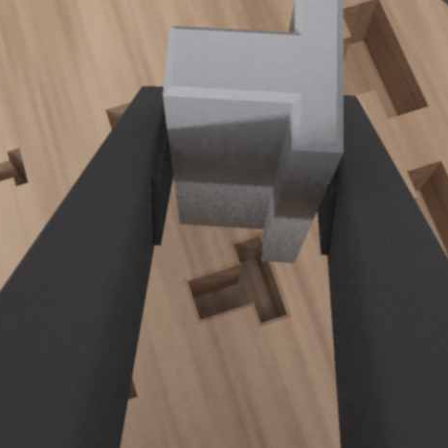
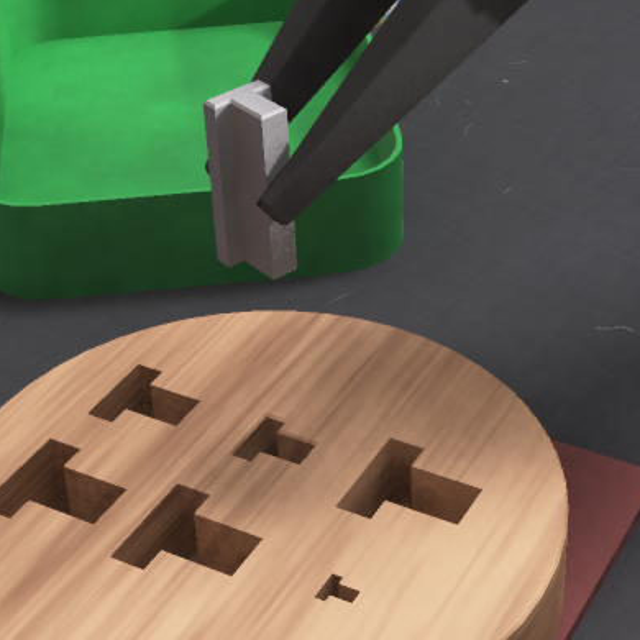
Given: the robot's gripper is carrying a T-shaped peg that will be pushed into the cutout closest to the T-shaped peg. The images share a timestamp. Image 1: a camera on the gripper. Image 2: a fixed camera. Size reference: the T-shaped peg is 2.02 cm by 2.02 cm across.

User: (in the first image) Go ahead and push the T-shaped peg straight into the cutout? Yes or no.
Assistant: No. Roll the T-shaped peg 22° counterclockwise, as seen from its top. Then slide it straight in.

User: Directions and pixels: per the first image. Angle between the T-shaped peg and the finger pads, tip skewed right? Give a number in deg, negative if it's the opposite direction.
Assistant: -1
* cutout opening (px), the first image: (233, 286)
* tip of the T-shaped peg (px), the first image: (238, 204)
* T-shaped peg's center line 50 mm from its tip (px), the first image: (252, 81)
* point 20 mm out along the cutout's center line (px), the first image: (234, 270)
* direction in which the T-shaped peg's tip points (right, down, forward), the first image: [0.01, 0.36, 0.93]
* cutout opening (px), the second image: (278, 443)
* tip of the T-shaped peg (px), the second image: (264, 262)
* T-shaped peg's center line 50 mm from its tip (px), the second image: (253, 116)
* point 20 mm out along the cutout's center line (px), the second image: (274, 394)
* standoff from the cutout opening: 70.8 mm
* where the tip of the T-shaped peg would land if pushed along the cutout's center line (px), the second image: (277, 444)
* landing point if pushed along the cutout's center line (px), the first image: (232, 284)

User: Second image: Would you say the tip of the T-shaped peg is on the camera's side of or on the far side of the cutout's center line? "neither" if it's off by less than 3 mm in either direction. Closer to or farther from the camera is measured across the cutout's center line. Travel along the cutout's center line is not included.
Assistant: neither

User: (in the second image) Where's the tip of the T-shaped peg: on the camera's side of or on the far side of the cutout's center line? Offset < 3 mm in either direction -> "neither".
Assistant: neither
